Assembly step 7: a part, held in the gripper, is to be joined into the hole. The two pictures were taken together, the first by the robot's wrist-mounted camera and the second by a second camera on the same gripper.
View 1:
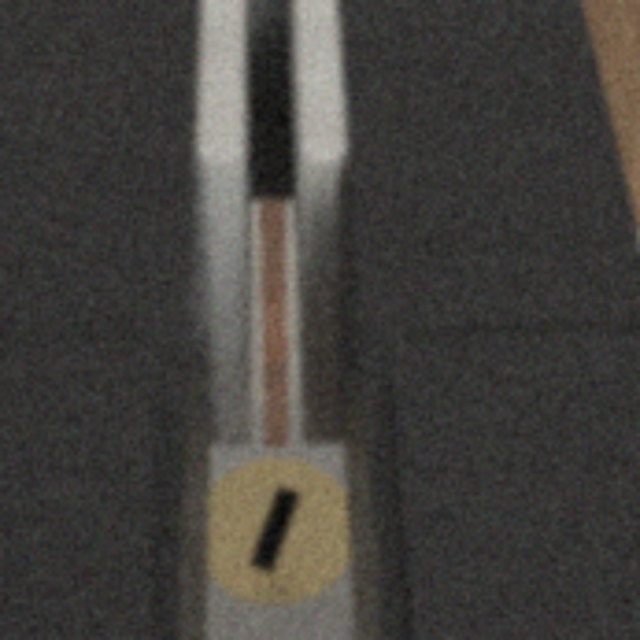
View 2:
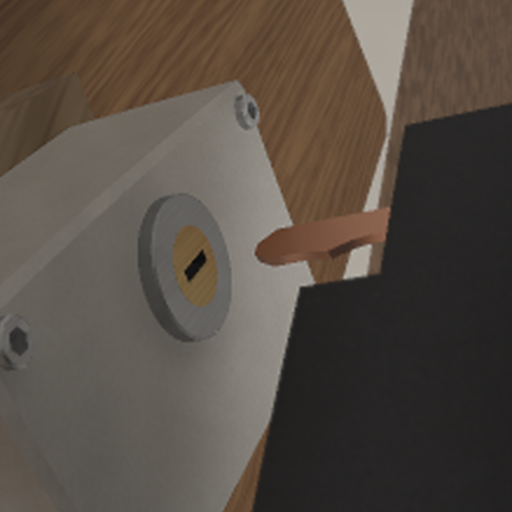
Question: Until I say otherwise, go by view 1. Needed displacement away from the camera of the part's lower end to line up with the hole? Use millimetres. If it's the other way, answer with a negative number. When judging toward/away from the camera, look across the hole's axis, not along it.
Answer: -0.5

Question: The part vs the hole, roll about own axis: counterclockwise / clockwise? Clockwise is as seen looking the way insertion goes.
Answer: Counterclockwise

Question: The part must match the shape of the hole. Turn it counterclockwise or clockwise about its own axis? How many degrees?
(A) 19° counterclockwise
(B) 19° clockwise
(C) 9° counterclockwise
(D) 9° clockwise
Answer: B

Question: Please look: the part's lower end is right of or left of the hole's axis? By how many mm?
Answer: Right, 0.3 mm

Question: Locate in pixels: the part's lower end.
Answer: (276, 434)

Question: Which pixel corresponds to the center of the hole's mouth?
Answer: (275, 528)

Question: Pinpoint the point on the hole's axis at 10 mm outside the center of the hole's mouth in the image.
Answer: (273, 452)

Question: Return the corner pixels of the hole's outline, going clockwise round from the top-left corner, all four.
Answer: (277, 485), (302, 492), (273, 573), (247, 566)

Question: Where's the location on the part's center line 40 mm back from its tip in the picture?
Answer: (269, 51)

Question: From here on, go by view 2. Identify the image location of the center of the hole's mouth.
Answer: (195, 265)

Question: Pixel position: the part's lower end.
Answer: (258, 252)

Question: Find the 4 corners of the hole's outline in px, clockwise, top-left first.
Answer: (202, 248), (207, 260), (188, 283), (183, 271)

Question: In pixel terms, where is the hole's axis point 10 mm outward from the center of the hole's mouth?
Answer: (248, 255)

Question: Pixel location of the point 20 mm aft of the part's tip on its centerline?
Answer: (375, 230)

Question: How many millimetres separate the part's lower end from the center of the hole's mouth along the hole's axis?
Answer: 11.5 mm

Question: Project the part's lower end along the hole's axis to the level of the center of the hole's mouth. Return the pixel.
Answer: (197, 264)

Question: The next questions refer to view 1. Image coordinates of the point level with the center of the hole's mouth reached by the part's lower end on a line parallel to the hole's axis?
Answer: (278, 522)
